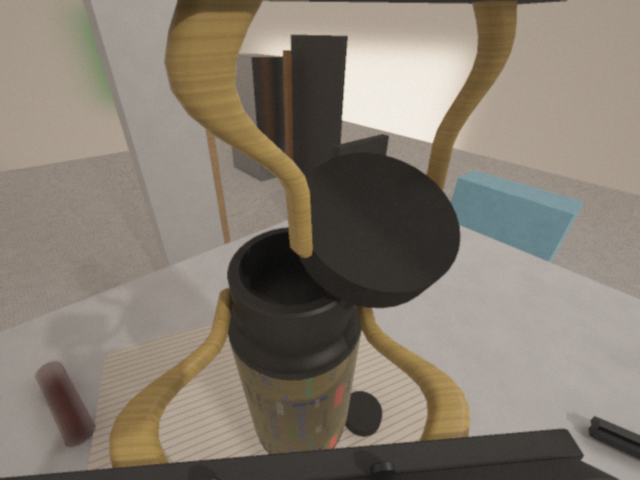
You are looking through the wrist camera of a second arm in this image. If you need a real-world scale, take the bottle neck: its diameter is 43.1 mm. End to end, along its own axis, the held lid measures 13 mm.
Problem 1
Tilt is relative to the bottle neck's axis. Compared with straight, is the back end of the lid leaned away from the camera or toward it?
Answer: Toward the camera
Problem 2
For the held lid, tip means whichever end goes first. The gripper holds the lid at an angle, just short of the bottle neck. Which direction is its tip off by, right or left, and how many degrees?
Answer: Left, 9 degrees
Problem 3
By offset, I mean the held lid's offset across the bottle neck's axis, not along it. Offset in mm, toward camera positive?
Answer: -4.6 mm
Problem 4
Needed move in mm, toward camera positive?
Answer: 4.6 mm
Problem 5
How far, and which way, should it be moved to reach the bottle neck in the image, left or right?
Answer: 24.1 mm left
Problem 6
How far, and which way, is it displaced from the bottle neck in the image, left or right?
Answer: 24.1 mm right
